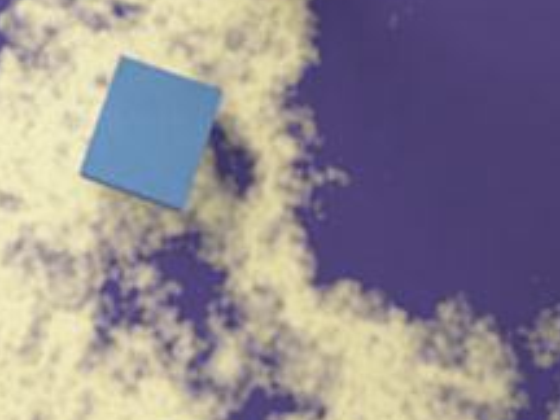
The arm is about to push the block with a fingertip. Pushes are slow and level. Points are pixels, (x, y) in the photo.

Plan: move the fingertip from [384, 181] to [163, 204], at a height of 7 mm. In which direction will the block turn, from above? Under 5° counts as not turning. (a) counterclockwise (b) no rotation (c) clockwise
c
